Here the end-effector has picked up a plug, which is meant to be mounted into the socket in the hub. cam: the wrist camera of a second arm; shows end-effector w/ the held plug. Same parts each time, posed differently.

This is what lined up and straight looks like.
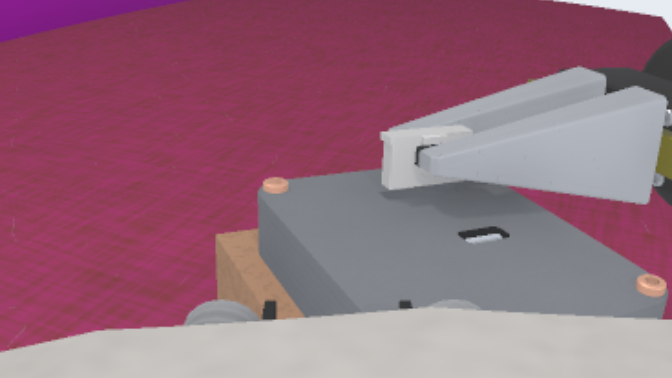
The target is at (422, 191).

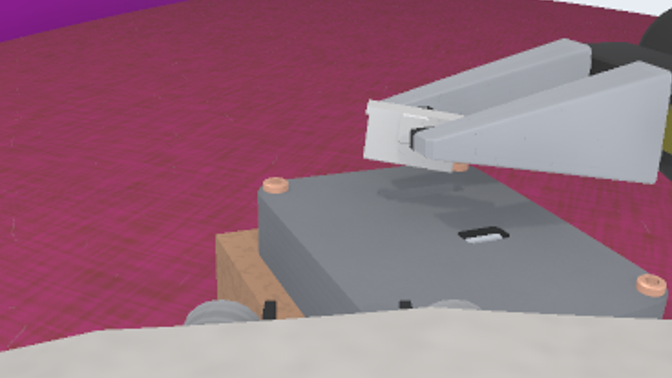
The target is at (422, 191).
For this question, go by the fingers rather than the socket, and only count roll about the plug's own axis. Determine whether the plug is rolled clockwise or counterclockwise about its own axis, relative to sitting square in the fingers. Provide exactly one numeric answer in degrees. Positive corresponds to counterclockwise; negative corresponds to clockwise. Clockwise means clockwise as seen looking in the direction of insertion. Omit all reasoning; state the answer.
-32
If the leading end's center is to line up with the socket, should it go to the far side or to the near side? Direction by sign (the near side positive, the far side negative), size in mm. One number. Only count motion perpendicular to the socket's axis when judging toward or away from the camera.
-2.1
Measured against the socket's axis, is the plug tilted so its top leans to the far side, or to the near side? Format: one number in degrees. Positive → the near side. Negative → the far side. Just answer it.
4
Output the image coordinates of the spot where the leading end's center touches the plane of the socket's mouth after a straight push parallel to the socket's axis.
(405, 192)
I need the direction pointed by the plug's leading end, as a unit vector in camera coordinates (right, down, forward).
[-0.10, 0.88, 0.47]
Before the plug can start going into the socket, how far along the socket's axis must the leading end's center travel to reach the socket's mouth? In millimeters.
8.4 mm

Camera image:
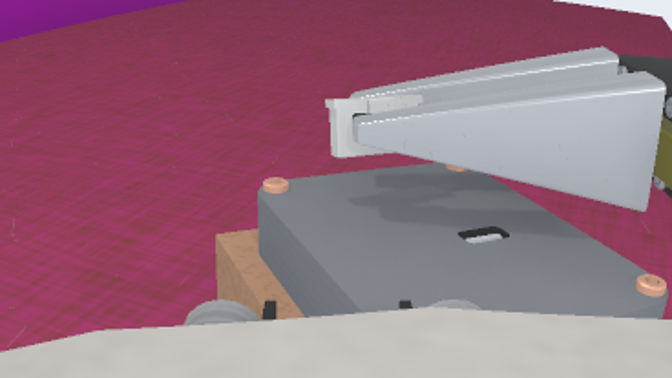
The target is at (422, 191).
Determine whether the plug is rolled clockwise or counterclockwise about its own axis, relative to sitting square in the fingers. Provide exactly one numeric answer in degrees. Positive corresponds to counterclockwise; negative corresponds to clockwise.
24
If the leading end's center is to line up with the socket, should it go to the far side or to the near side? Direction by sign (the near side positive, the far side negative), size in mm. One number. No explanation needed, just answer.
-4.2
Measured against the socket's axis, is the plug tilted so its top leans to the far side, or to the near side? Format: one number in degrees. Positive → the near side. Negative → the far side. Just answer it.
-10
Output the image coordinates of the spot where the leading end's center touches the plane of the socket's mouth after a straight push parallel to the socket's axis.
(373, 193)
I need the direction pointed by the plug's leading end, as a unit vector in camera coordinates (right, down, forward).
[0.04, 0.97, 0.22]
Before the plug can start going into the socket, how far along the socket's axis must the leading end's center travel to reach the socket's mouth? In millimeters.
11.0 mm

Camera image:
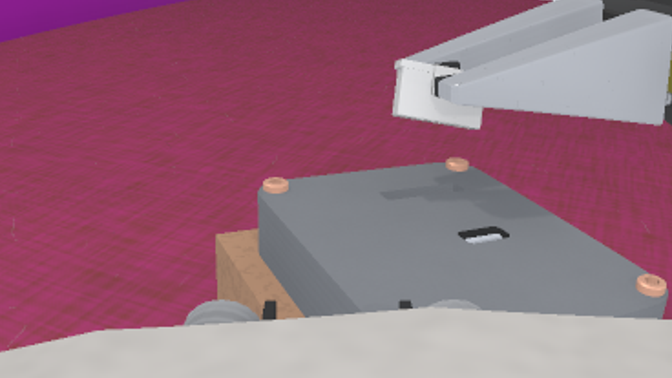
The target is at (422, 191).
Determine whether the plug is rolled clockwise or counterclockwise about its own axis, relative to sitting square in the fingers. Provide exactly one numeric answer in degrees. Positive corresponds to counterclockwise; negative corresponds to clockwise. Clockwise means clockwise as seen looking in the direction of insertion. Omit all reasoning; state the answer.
-18
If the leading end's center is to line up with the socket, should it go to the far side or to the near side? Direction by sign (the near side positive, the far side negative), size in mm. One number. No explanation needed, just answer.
1.5
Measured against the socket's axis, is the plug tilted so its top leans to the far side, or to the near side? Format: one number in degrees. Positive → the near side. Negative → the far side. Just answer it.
-21
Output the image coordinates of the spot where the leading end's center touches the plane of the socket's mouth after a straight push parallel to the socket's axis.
(430, 189)
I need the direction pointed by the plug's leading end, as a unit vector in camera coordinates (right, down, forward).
[-0.13, 0.99, 0.04]
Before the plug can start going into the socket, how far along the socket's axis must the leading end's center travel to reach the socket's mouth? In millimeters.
18.7 mm

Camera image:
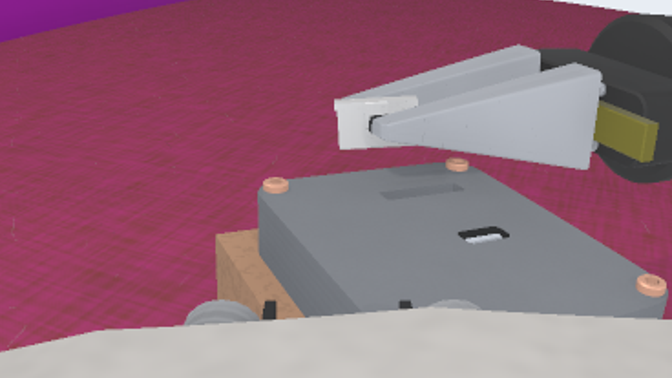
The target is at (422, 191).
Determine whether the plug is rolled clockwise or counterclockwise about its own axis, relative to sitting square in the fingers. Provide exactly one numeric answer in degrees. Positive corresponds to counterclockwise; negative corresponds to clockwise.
-24
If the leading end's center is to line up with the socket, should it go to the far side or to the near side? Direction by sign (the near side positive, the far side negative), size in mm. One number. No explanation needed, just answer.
28.1
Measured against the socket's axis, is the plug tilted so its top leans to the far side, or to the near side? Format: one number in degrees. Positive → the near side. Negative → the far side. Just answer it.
-2
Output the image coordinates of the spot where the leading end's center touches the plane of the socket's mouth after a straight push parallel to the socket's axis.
(377, 154)
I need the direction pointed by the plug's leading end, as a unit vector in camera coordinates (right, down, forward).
[0.07, 0.94, 0.34]
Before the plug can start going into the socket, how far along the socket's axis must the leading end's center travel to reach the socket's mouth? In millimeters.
2.7 mm

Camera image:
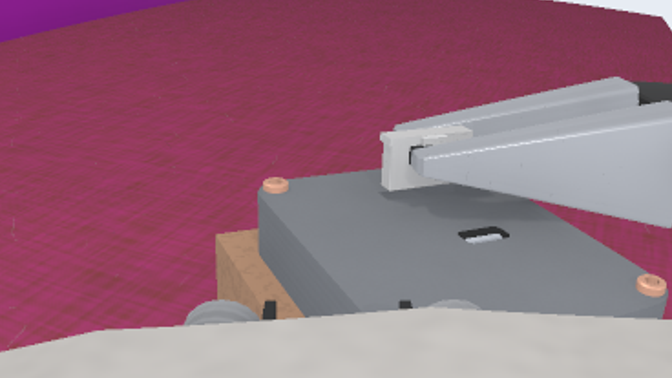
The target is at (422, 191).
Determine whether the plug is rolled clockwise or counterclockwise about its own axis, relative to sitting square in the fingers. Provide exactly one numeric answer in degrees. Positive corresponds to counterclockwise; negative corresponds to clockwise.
14
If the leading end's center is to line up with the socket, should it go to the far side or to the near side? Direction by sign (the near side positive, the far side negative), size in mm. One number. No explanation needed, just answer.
-0.3
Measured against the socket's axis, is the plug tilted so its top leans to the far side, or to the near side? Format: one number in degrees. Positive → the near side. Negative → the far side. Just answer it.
0
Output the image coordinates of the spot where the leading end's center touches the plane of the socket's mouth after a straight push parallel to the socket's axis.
(422, 191)
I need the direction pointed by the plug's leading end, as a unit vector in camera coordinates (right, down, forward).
[-0.03, 0.92, 0.39]
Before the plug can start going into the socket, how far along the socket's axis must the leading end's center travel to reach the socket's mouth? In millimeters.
2.3 mm
